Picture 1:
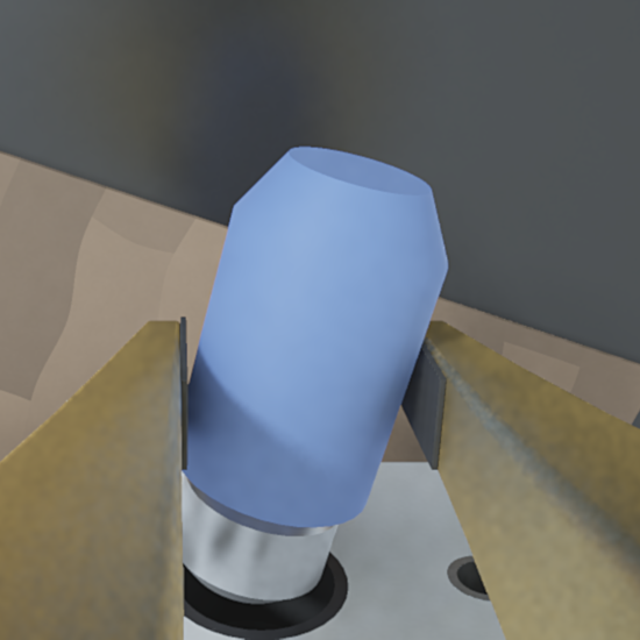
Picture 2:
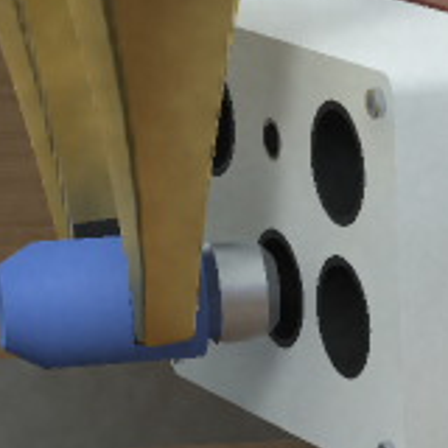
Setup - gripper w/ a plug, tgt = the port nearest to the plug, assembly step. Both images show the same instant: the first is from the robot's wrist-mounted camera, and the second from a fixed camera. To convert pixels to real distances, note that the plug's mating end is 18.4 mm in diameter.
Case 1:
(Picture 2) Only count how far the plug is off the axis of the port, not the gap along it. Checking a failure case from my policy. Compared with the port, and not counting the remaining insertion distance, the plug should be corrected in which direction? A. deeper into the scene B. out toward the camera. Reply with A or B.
A
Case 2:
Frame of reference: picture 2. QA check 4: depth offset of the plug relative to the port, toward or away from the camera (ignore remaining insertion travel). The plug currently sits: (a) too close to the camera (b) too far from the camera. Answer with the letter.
a
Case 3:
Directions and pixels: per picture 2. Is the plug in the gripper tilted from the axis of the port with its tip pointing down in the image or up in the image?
Down
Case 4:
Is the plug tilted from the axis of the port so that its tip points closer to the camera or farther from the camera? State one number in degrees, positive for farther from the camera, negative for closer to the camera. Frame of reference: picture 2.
-13
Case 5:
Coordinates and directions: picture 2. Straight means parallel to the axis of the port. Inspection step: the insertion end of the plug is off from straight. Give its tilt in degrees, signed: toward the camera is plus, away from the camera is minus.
13°
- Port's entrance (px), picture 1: (255, 578)
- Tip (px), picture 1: (239, 567)
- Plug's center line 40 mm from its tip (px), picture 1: (333, 256)
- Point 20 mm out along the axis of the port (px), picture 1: (260, 431)
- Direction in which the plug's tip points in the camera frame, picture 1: [-0.22, 0.91, 0.36]
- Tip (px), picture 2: (273, 289)
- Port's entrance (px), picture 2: (278, 288)
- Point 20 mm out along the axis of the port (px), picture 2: (176, 300)
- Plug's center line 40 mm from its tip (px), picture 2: (52, 304)
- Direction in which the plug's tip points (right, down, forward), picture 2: [0.94, -0.11, 0.33]
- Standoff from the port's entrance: 0.19 cm
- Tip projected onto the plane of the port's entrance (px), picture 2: (282, 288)
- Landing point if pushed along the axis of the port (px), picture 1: (239, 580)
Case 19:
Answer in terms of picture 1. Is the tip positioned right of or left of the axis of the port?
Left
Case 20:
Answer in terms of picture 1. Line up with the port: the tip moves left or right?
Right
